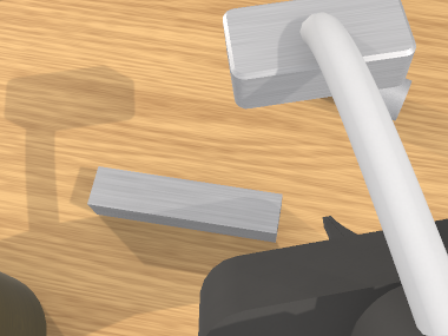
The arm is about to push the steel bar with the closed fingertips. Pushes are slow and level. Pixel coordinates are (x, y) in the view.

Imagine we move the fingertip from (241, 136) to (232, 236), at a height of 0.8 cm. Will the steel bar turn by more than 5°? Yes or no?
Yes

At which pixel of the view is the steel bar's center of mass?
(187, 204)

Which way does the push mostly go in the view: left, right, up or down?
down
